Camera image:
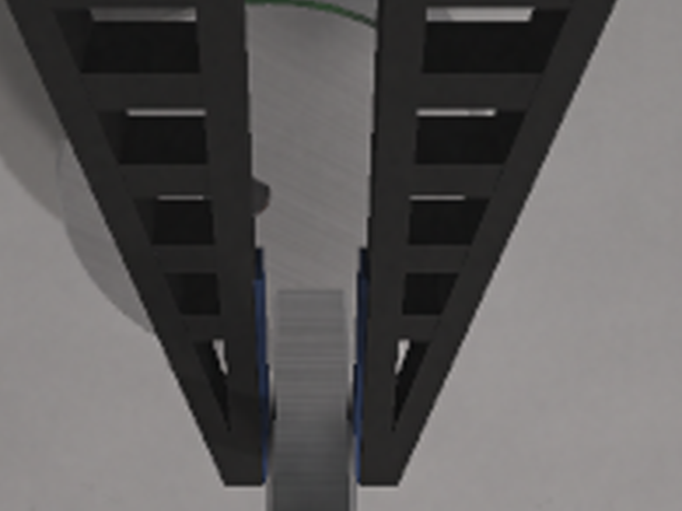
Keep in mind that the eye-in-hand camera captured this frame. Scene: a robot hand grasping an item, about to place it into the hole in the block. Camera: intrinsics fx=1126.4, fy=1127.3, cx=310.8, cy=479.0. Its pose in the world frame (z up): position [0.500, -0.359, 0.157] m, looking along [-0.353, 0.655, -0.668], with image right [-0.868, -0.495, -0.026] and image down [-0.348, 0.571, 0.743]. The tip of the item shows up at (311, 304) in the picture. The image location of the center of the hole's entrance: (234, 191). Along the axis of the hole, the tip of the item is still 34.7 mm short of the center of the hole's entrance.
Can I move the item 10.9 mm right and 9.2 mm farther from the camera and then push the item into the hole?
Not yet. That move goes the wrong way. Twist the item 29.7° clockwise, as seen from its back end. Move the item 10.9 mm left and 9.2 mm farther from the camera. Then push it straight in.
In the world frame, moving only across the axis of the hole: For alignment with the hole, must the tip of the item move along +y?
yes
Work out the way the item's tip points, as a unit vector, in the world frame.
[0.02, 0.02, -1.00]
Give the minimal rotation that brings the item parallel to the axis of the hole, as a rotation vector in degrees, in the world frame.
[-1, 1, 0]
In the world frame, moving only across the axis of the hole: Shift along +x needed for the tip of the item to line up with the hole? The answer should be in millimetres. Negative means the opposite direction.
6.2
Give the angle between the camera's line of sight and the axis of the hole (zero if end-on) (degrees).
34.1°
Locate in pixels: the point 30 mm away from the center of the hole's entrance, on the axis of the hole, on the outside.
(217, 330)
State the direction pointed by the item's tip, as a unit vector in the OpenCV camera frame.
[0.00, -0.74, 0.68]
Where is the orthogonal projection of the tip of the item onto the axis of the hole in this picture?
(214, 355)
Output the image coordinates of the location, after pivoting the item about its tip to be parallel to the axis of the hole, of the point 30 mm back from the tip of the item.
(303, 500)
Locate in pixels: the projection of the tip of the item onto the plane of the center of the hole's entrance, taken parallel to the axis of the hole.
(317, 141)
